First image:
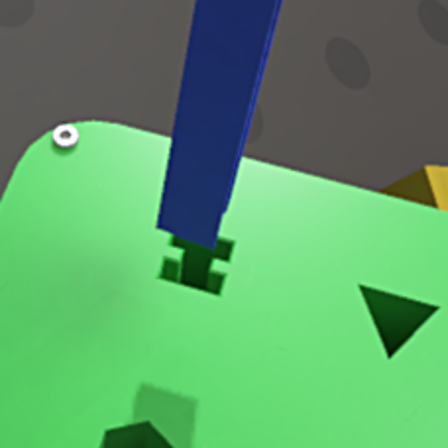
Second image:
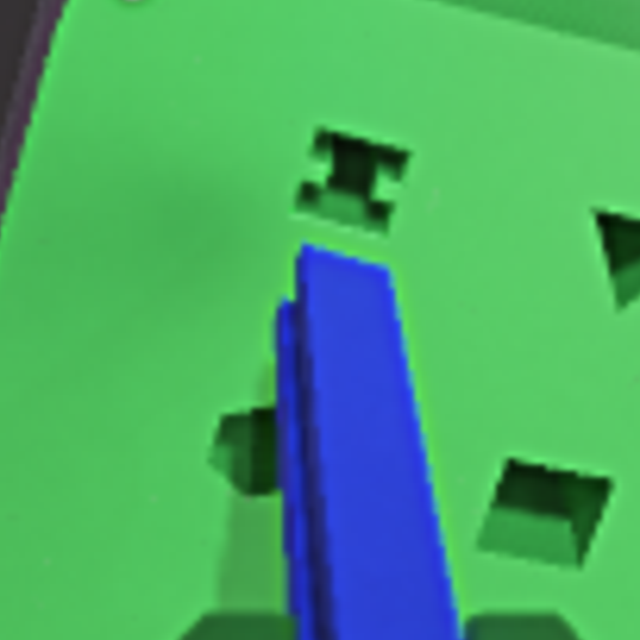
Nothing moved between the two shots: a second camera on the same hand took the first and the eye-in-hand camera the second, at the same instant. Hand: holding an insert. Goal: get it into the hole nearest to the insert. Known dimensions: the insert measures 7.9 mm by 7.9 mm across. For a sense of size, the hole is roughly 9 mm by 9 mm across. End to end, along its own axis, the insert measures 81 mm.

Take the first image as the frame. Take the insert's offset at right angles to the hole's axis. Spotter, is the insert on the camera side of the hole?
Yes
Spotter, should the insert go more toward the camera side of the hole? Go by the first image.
No
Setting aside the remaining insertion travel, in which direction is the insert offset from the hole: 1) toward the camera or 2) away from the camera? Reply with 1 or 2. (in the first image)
1
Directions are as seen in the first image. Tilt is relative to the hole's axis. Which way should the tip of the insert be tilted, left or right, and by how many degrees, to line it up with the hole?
Right, 3 degrees
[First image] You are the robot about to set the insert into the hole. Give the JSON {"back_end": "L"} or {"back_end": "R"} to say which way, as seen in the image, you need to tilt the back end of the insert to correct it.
{"back_end": "L"}
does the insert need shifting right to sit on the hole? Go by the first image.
yes
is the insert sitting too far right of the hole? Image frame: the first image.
no
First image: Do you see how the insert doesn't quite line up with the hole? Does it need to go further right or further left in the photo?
It needs to go further right.
